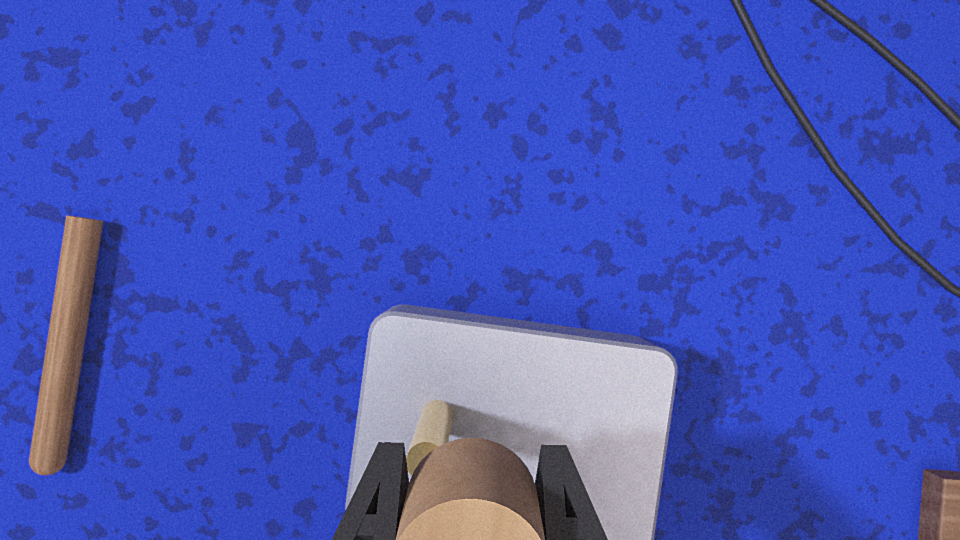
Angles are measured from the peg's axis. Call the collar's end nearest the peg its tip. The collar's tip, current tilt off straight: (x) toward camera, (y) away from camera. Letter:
x
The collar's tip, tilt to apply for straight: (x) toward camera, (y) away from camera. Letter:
y
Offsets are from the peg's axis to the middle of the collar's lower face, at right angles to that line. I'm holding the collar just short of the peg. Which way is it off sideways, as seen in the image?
Right.
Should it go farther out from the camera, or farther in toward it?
Farther in toward the camera, 1 mm.
